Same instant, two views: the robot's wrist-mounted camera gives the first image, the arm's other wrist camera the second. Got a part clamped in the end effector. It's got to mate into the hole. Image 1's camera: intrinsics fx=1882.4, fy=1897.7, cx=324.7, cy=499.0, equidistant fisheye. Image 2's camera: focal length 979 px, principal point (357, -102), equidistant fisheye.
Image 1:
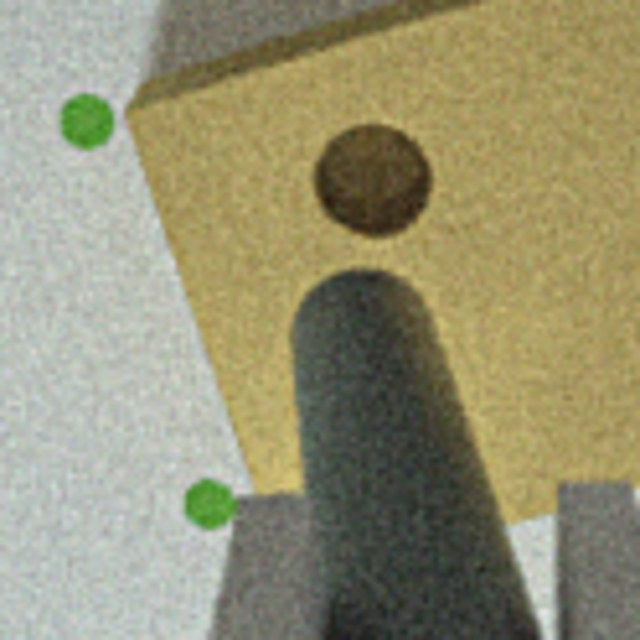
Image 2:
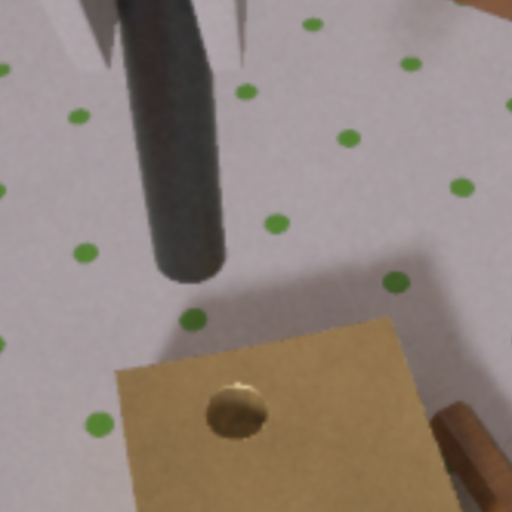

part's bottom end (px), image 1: (363, 338)
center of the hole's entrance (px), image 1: (373, 180)
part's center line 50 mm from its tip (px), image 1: (409, 552)
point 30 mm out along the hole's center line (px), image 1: (376, 239)
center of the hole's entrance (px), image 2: (236, 412)
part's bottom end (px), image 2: (190, 254)
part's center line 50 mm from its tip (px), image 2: (168, 62)
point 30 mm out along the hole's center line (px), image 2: (221, 352)
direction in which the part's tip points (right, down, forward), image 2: [-0.05, 0.83, 0.55]
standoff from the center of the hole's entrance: 67.2 mm
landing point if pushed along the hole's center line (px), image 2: (228, 411)
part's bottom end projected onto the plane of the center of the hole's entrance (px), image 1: (359, 180)
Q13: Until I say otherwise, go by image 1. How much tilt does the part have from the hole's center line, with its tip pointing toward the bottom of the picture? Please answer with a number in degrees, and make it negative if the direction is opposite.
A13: 0
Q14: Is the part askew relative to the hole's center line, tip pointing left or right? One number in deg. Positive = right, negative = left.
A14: -3
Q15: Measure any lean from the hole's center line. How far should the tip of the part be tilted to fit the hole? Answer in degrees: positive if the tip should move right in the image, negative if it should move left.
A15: +3°
